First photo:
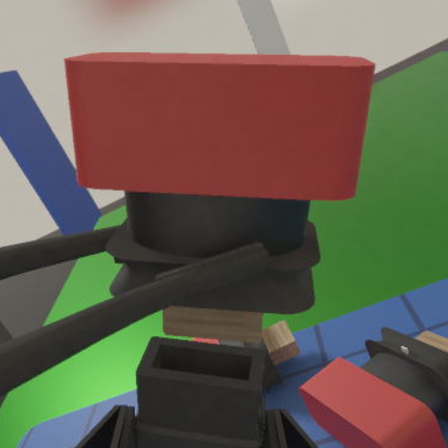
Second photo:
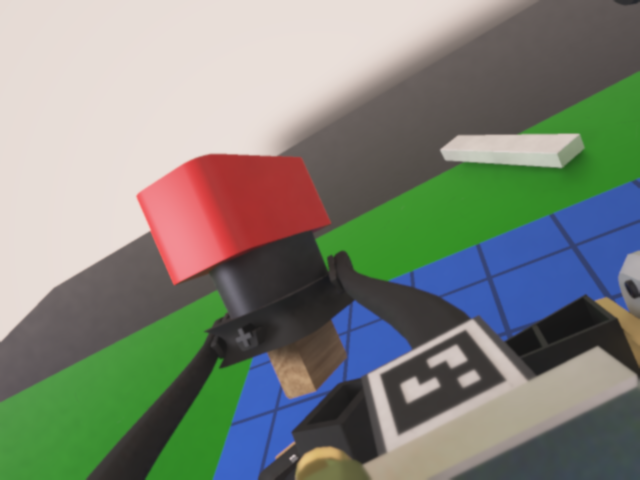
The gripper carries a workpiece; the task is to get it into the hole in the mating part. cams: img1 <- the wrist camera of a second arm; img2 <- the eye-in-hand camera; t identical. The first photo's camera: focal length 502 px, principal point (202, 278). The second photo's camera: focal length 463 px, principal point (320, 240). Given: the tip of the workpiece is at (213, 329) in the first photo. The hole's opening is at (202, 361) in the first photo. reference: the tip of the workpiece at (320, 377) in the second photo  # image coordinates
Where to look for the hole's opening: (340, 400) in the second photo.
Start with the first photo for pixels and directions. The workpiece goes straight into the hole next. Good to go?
No. Tilt the workpiece's tail end 3 degrees closer to the camera, pivoting on its leading end. Turn it 3 degrees clockwise, as seen from its tail end. Shift the workpiece 3 mm left and 4 mm closer to the camera. Then push it straight in.

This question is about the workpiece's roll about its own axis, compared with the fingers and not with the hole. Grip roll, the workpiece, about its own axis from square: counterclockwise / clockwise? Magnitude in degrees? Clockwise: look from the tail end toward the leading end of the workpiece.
clockwise, 19 degrees

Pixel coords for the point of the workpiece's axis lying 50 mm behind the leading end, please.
(217, 125)

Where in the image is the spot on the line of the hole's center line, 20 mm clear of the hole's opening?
(203, 294)

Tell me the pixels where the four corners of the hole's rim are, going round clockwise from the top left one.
(160, 344), (252, 356), (248, 380), (150, 367)

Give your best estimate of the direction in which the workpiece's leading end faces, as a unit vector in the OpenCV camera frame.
[-0.01, 0.89, 0.46]

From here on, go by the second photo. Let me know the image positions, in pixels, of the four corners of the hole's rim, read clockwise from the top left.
(343, 385), (370, 378), (336, 419), (305, 425)

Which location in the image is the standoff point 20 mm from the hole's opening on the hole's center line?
(313, 332)

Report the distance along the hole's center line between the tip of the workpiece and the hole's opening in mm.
7 mm

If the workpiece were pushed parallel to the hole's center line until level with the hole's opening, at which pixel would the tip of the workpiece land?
(329, 400)

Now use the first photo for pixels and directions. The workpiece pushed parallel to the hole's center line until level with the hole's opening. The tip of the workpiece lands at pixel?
(212, 351)
